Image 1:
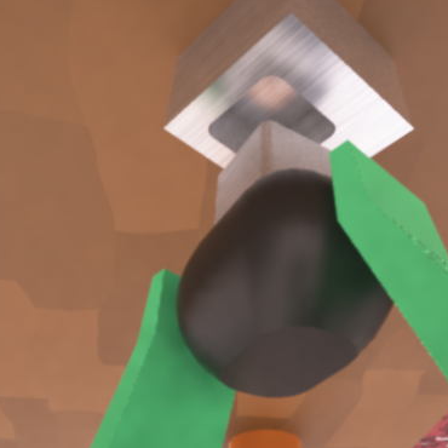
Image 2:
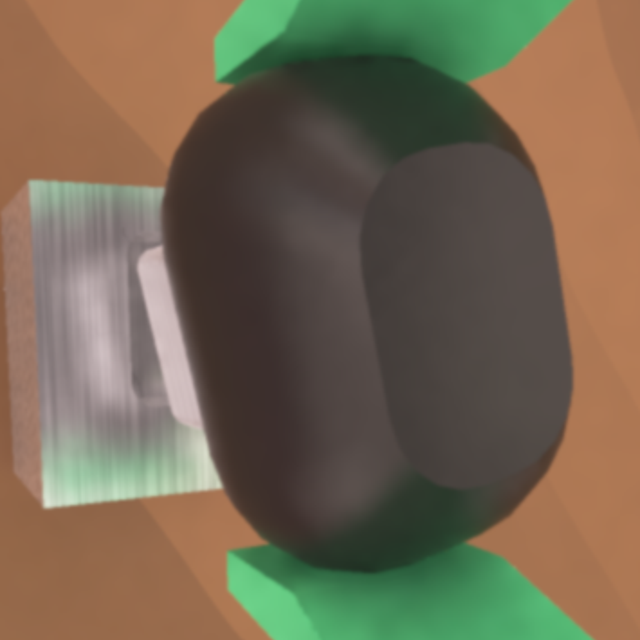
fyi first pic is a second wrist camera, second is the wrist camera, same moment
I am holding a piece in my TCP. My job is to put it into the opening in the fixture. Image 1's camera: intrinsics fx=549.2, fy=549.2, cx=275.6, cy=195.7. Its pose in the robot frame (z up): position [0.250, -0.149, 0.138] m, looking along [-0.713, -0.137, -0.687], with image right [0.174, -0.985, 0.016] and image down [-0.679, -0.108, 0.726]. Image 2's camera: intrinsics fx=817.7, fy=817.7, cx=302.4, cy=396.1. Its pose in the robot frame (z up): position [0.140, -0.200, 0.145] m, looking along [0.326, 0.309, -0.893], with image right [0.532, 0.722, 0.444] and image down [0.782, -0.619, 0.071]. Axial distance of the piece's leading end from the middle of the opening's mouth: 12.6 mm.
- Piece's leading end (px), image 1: [279, 167]
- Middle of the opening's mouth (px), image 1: [272, 130]
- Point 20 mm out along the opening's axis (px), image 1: [273, 187]
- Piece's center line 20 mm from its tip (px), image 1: [281, 232]
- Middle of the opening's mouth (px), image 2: [213, 318]
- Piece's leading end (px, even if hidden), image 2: [233, 322]
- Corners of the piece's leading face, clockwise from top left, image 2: [136, 256], [288, 226], [320, 380], [176, 422]
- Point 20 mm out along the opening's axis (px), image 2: [268, 316]
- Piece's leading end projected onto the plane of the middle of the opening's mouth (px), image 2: [202, 323]
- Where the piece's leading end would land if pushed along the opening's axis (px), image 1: [278, 132]
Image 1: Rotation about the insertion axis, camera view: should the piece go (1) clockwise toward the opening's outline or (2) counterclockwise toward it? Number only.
1
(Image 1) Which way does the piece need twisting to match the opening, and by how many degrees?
Clockwise, 12°
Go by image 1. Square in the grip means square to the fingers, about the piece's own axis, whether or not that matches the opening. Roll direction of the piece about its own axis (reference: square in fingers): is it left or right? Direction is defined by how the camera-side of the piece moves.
Left
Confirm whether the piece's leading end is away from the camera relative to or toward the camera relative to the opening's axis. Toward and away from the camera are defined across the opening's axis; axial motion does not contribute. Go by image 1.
Away
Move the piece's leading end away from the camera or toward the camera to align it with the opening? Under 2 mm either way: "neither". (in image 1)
neither
